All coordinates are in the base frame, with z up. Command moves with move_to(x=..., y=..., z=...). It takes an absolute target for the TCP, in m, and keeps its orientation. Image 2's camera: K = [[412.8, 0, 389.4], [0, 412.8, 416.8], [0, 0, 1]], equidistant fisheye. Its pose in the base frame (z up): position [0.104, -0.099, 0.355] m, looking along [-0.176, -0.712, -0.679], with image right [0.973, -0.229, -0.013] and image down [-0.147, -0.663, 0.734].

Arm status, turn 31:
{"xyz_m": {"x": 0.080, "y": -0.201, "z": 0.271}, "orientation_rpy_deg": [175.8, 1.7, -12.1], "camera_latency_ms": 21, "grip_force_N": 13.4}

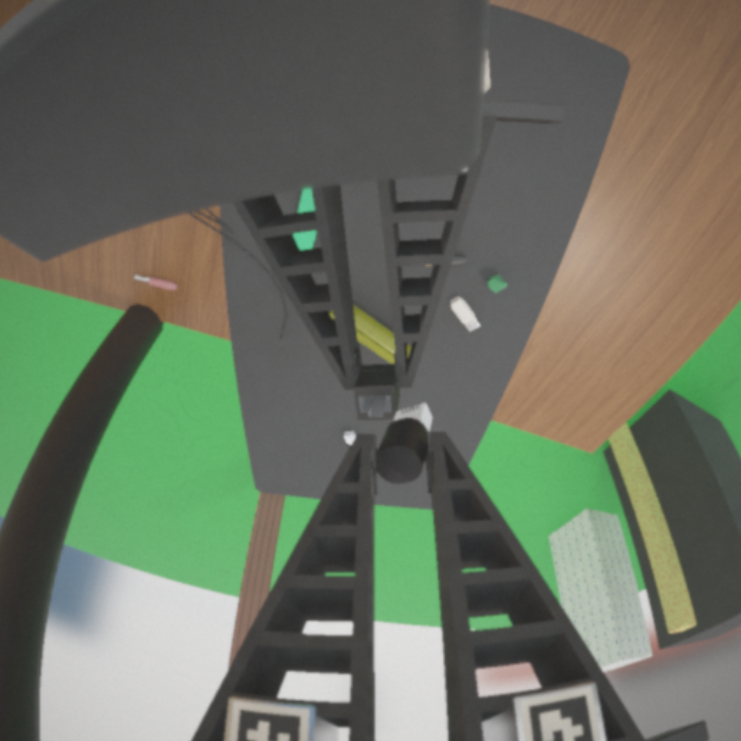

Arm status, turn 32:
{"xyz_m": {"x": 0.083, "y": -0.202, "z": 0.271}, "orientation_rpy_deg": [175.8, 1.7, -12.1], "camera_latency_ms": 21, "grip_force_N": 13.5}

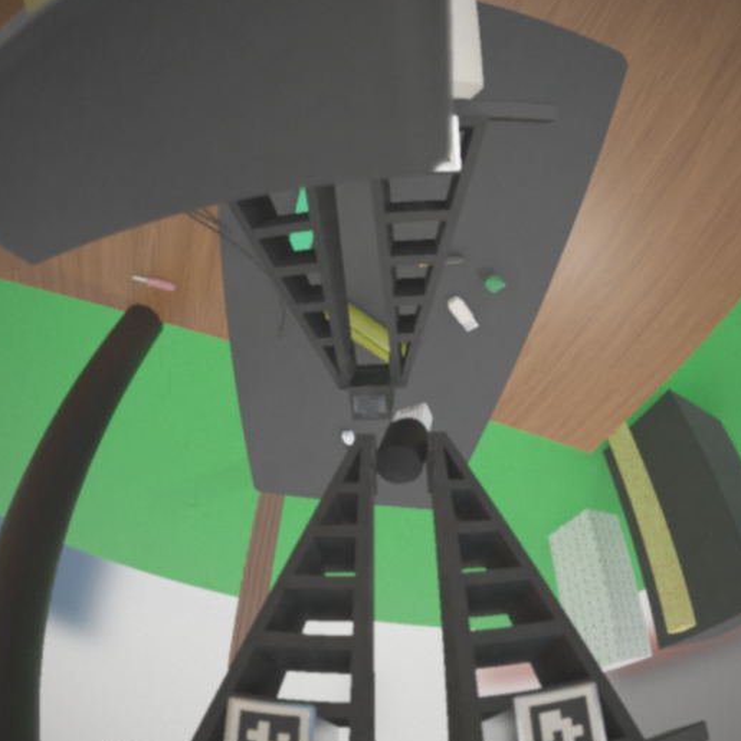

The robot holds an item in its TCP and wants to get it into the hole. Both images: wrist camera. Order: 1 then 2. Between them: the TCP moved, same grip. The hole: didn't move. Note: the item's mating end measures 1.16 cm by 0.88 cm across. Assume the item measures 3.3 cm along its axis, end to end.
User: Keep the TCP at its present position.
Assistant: move_to(x=0.083, y=-0.202, z=0.271)
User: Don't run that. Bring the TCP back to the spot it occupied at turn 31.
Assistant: move_to(x=0.080, y=-0.201, z=0.271)
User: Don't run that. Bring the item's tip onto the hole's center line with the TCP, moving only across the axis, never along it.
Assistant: move_to(x=0.067, y=-0.197, z=0.269)
